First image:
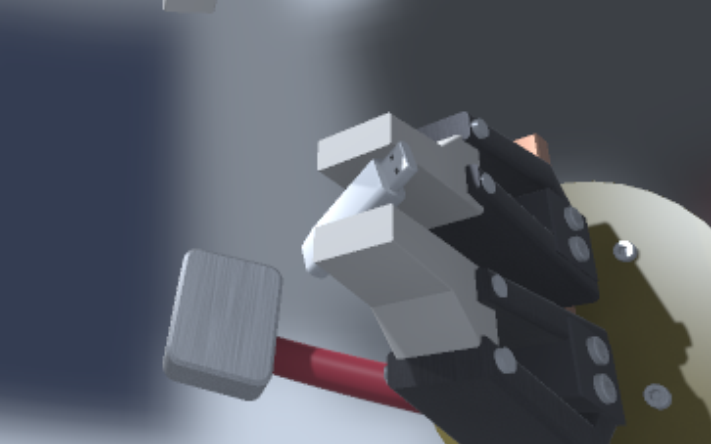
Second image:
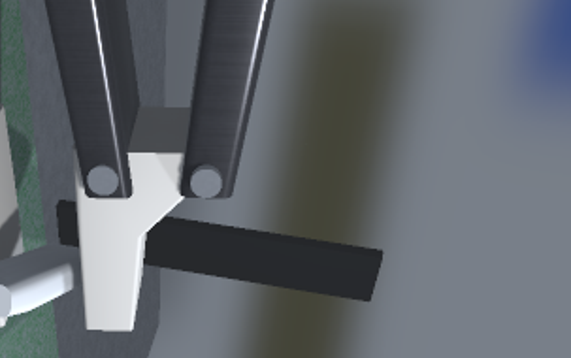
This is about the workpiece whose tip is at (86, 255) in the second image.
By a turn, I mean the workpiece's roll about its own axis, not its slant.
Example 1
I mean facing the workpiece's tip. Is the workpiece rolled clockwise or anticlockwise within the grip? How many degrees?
6.3° anticlockwise
